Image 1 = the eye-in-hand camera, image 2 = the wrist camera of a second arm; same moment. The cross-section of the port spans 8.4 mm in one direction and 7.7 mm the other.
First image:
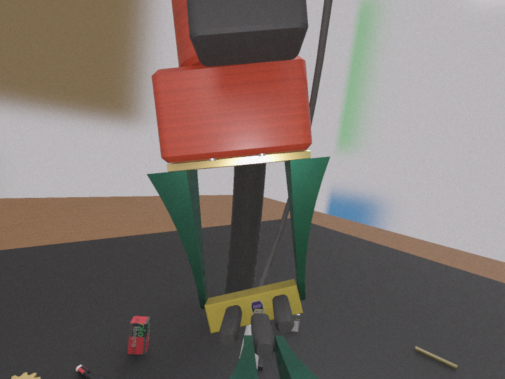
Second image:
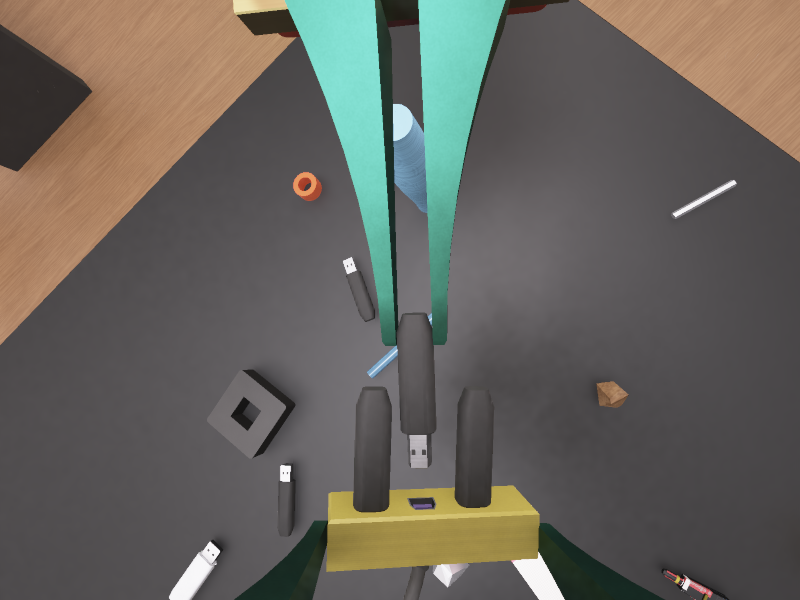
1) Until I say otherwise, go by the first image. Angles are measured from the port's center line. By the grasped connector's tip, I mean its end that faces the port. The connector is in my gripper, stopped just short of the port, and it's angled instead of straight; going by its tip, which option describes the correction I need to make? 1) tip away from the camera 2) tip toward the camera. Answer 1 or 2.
2
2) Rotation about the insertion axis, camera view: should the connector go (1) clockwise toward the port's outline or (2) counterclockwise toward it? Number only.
2
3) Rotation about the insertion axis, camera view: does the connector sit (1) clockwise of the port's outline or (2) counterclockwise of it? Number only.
1
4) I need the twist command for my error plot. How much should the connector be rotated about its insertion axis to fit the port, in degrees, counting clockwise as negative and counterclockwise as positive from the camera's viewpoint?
15°
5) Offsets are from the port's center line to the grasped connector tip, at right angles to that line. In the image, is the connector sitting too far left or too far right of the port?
Right
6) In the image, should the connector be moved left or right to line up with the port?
Left
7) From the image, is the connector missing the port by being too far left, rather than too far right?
No
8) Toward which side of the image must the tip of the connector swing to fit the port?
Right
